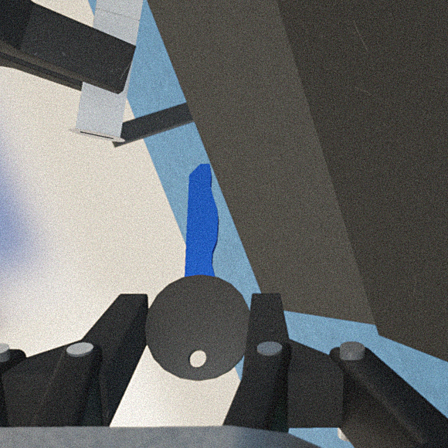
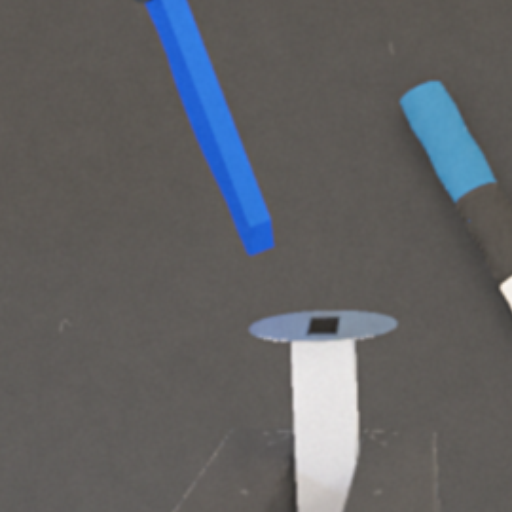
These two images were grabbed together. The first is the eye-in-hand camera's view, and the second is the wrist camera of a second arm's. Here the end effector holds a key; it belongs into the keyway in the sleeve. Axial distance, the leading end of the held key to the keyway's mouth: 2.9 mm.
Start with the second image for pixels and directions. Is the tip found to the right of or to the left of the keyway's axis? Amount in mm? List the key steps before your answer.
Tip at [261, 250], keyway at [323, 326]
Gap along the axis ≈ 2.9 mm
Pushed straight in, it lands at [262, 277]
Its miss has a component of 59.3 px to the left
Scale that way ≈ 10.1 px/mm
Offset = 59.3 / 10.1 = 5.9 mm
=> Left, 5.9 mm
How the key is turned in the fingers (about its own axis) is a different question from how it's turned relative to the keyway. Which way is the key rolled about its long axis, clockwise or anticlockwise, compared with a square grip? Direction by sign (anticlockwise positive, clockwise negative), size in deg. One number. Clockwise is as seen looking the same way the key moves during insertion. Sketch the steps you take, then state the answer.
Across its tip, its midline runs from [250, 254] to [271, 246]
Square in the fingers, that would run from [250, 254] to [271, 246]
So it's rolled about 0°
=> 0
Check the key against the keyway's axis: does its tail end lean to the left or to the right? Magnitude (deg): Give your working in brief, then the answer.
Tip at [261, 250]
20 mm back along its center line: [192, 74]
If it were straight, that would be at [252, 63]
The difference has a component of 61.1 px to the left
At about 9.64 px/mm, that's 61.1 / 9.64 = 6.3 mm
Its tail end leans asin(6.3 / 20) = 18° that way, so its tip points to the right
=> Left, 18 degrees
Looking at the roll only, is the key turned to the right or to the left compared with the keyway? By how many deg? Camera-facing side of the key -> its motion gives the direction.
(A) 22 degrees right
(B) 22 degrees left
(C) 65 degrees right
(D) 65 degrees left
A
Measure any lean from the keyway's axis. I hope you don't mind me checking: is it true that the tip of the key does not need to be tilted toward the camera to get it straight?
Yes
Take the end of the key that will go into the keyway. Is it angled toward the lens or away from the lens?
Toward the lens
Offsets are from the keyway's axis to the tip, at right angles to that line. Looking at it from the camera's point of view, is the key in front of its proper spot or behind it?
behind
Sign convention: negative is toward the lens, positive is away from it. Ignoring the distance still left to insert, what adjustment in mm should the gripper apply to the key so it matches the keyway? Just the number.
-26.8
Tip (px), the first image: [205, 165]
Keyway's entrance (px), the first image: [96, 135]
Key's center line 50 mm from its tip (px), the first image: [197, 368]
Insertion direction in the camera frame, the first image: [0.16, -0.99, 0.03]
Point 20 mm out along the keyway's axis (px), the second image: [315, 108]
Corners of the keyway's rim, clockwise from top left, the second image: [310, 317], [340, 316], [337, 334], [306, 335]
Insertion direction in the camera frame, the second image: [0.01, 0.98, 0.18]
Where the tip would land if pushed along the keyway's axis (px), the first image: [207, 154]
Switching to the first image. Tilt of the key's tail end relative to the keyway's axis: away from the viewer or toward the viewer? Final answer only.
Toward
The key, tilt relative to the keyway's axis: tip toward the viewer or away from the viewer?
Away
